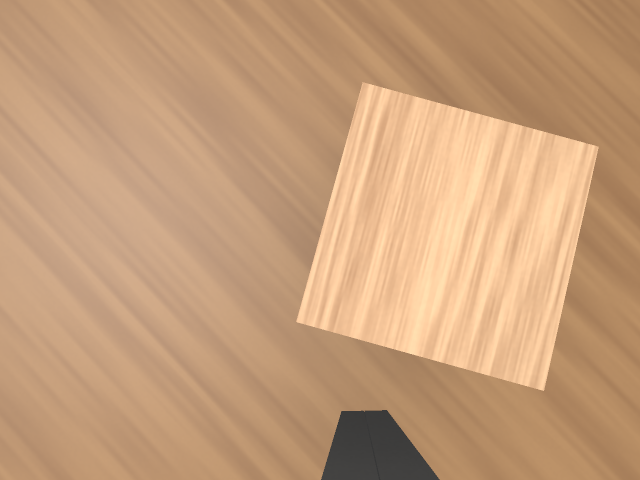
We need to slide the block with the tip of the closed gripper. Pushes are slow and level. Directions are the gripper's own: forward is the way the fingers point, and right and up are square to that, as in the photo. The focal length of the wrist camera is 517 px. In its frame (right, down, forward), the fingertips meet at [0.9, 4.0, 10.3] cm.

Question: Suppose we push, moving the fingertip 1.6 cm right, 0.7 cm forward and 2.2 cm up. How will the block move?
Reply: It slides, and turns counterclockwise by about 20° (seen from above).
